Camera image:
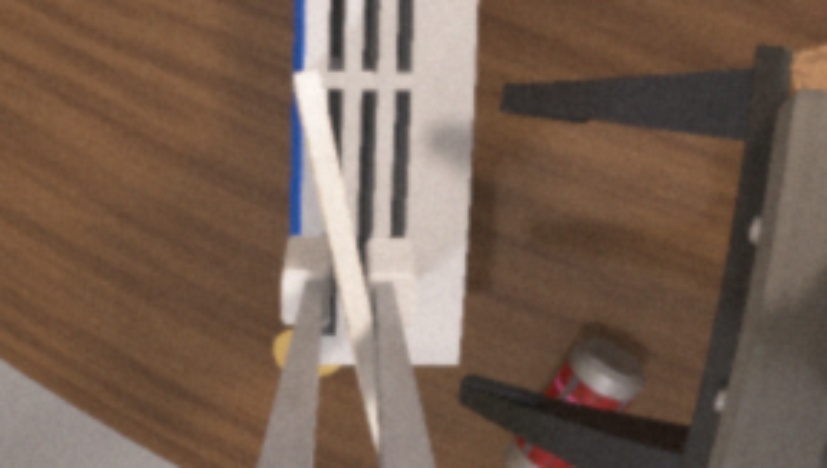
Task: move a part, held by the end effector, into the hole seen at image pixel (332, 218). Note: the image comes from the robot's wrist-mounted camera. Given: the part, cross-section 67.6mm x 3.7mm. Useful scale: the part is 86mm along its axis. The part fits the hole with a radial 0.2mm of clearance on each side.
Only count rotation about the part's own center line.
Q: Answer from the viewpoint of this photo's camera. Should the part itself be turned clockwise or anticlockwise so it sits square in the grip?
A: Clockwise
